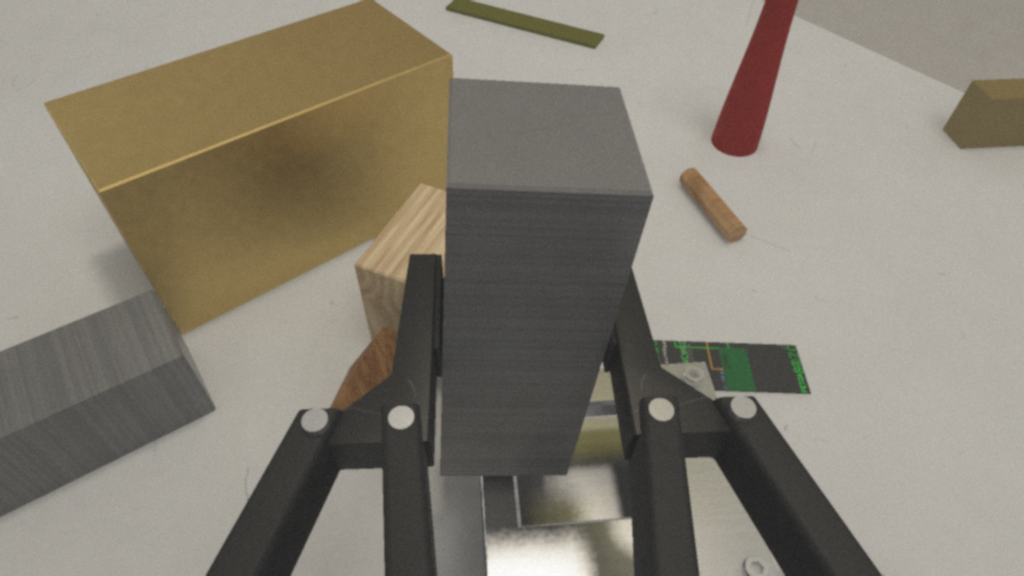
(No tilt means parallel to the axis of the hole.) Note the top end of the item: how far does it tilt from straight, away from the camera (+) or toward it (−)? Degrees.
3°

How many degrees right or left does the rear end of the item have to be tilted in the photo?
4° left.

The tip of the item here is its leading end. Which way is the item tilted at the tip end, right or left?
Left

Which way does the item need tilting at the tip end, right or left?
Right

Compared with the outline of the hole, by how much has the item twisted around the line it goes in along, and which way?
Clockwise, 2°.

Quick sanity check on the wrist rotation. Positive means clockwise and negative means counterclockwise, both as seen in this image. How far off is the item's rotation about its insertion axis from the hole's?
2°

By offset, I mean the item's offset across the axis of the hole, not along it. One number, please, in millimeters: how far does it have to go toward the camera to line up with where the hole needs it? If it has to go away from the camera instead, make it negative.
+6.3 mm

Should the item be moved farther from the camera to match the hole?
No

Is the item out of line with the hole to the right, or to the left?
left

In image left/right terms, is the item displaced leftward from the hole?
Yes
